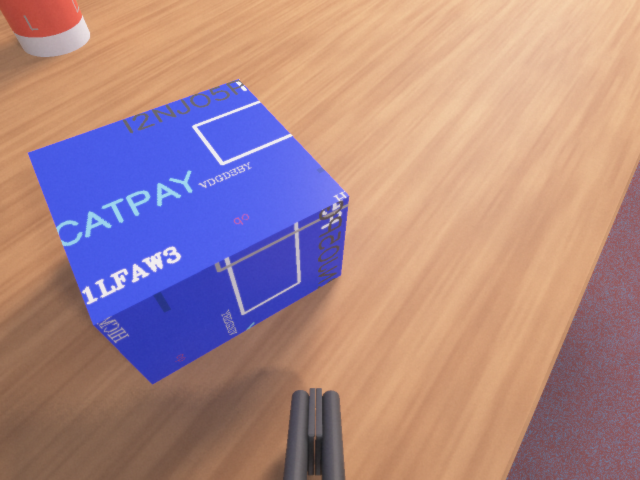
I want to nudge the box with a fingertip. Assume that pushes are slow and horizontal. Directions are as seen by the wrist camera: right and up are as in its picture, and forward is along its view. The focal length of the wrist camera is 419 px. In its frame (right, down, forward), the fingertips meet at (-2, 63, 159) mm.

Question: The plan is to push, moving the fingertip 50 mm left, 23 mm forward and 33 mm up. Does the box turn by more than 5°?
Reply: Yes.
